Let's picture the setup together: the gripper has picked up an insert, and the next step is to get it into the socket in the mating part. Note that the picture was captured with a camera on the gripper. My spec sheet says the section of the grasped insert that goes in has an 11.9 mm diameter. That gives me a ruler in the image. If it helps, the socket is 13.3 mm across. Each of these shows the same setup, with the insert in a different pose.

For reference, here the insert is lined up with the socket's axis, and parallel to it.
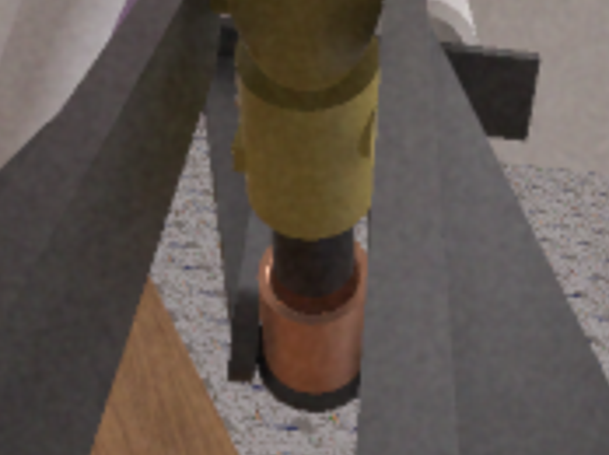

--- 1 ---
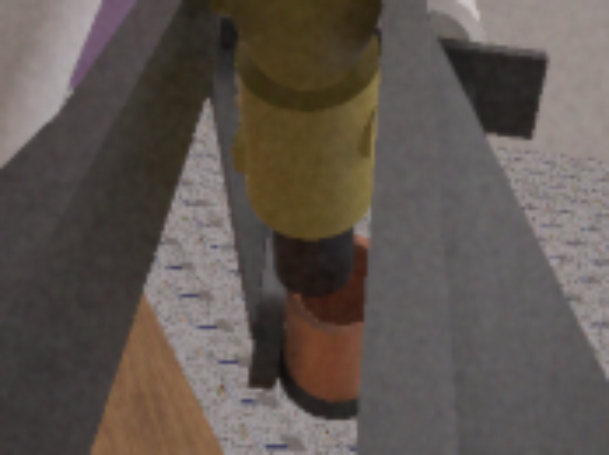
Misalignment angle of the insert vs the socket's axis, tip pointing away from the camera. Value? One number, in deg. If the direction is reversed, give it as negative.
-1

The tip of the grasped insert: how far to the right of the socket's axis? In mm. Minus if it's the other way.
-4

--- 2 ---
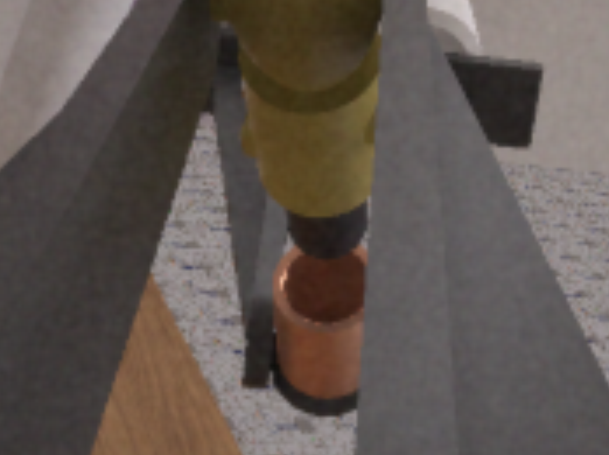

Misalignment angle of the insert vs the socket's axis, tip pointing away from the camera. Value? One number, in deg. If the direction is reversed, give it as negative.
7

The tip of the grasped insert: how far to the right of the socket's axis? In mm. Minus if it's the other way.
0

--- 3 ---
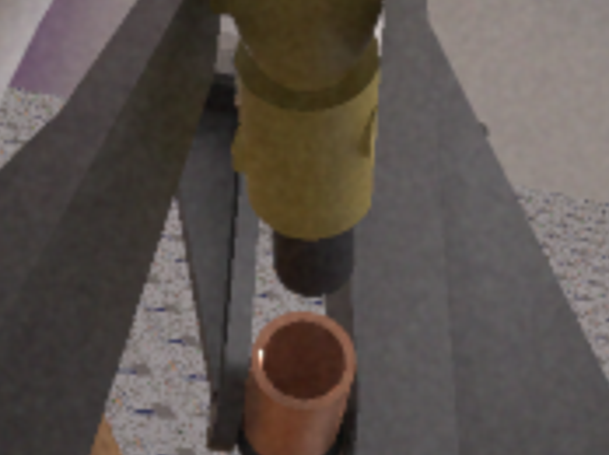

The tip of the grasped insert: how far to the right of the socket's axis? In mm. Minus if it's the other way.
-1

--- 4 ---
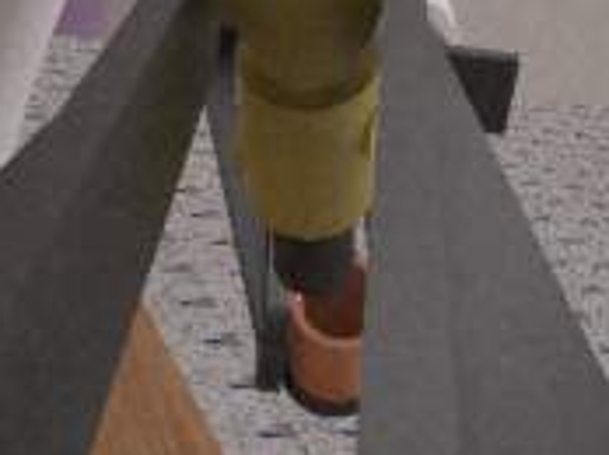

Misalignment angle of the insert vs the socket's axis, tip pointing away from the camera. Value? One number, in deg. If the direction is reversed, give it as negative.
-4

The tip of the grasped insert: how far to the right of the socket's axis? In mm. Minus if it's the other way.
-5

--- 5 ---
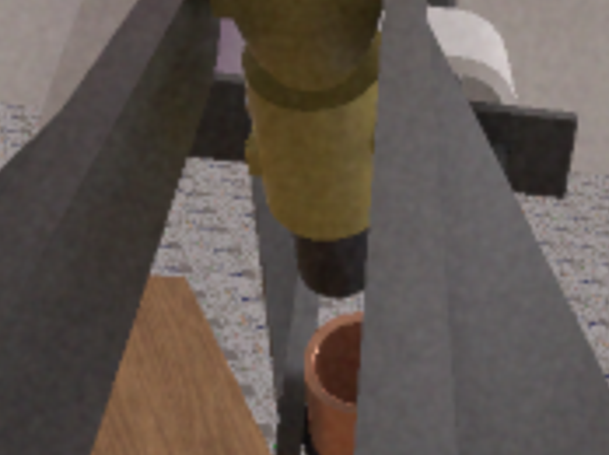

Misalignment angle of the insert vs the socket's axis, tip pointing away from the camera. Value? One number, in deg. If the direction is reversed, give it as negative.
0

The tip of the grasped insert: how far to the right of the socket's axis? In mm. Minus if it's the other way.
-2

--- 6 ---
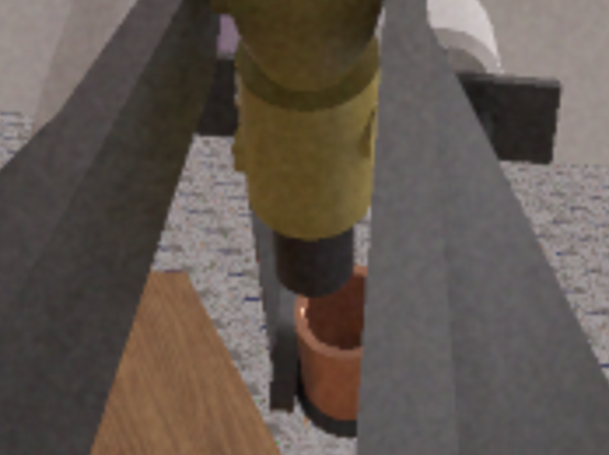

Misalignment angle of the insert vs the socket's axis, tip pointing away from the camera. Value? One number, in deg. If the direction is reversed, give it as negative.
0

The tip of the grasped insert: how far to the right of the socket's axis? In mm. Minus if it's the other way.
-4

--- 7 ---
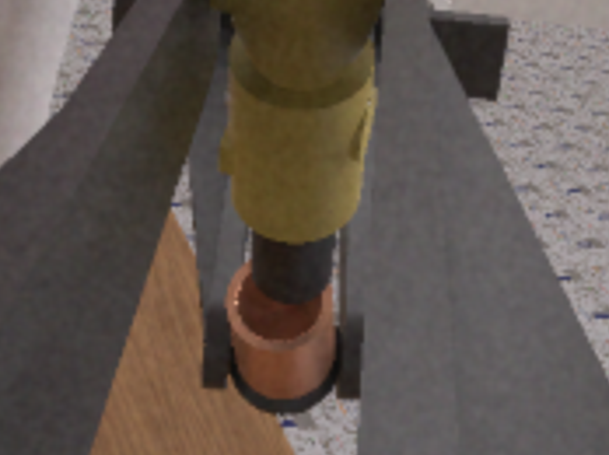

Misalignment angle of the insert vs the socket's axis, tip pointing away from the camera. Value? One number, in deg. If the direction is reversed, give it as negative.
-8

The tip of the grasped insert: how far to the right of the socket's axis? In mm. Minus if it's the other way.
2
